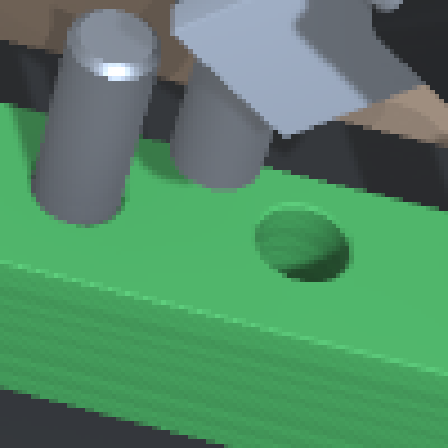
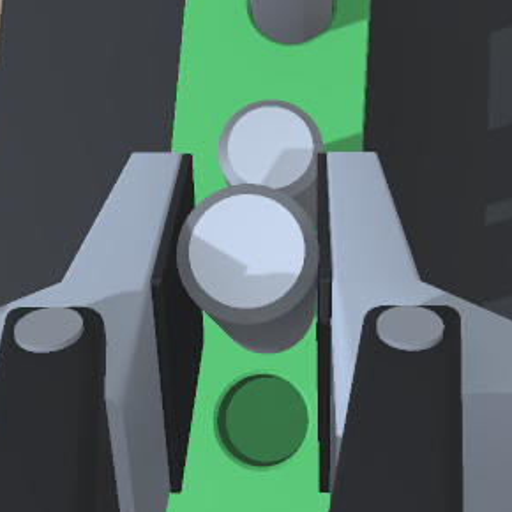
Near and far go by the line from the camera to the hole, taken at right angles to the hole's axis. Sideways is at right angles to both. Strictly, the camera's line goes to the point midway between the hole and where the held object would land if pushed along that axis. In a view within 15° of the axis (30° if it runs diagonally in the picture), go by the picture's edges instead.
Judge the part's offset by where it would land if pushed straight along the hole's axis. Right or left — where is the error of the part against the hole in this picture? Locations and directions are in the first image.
Left
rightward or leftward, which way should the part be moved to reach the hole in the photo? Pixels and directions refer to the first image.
rightward
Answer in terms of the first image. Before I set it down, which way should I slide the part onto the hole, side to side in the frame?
Right
